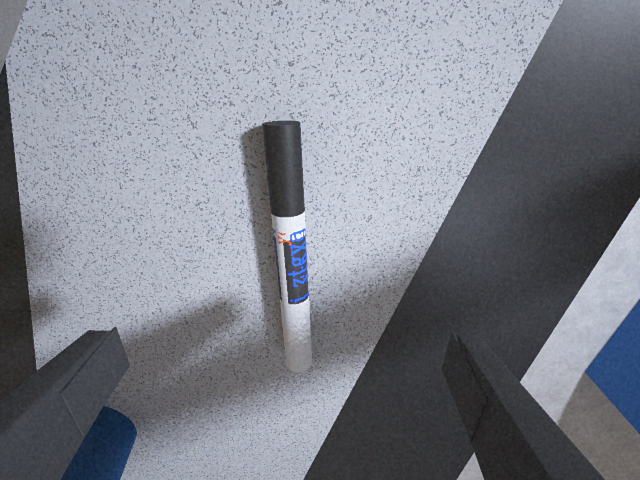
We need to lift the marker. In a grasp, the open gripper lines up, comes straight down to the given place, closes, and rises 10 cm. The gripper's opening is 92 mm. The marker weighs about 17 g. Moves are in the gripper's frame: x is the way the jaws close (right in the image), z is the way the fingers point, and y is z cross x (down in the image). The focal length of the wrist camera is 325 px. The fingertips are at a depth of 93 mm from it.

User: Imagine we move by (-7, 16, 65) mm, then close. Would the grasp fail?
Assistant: Yes.
